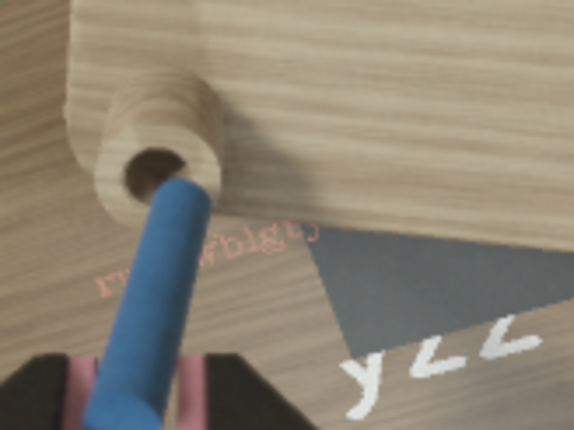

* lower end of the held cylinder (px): (182, 205)
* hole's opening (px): (157, 180)
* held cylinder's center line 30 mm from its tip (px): (135, 379)
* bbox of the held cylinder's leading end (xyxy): [152, 178, 211, 231]
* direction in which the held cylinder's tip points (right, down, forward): [0.16, -0.44, 0.88]
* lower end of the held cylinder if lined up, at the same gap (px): (155, 199)
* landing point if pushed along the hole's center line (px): (183, 186)
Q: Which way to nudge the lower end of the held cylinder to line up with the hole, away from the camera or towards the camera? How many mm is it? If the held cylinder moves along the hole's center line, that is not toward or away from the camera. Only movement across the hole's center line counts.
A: towards, 0.4 mm
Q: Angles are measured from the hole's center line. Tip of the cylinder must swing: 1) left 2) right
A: 1
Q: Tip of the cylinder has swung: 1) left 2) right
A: 2
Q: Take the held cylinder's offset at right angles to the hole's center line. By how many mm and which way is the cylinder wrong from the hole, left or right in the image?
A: 2.8 mm right
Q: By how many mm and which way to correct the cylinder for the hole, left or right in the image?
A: 2.8 mm left
